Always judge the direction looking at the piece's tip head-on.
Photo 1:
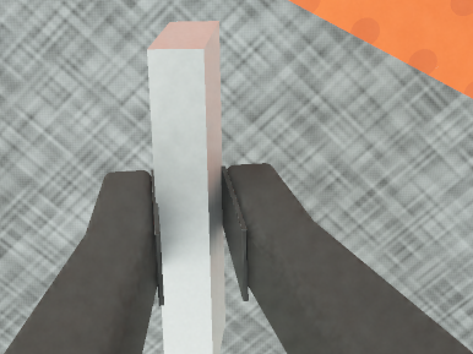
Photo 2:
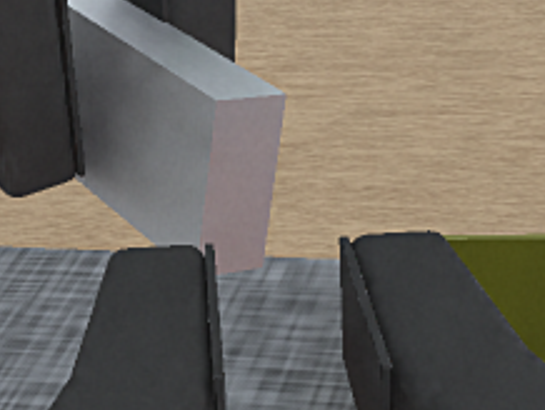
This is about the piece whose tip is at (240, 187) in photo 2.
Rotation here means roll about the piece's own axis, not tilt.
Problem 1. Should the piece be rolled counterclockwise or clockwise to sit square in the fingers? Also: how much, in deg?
Counterclockwise, 12°
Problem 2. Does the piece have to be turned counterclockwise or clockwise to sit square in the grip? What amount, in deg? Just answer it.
Counterclockwise, 12°
